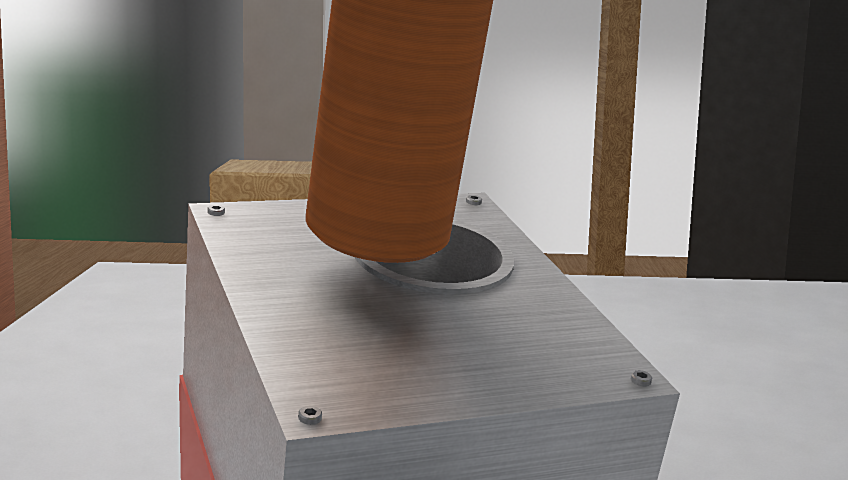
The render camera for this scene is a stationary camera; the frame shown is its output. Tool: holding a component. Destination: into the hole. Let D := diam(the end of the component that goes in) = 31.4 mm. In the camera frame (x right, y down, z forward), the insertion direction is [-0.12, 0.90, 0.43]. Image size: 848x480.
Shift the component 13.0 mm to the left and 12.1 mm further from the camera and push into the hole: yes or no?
No. That move goes the wrong way. Move the component 13.0 mm to the right and 12.1 mm further from the camera. Then push it straight in.
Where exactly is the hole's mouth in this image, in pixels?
(433,249)
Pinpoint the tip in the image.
(376,234)
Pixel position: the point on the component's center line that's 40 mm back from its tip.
(404,54)
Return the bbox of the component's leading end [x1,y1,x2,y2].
[314, 208, 439, 262]
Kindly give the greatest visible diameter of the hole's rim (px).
139 px
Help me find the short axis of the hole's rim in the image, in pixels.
60 px
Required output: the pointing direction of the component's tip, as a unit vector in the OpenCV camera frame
[-0.16, 0.90, 0.41]
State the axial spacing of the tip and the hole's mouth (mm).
7.9 mm
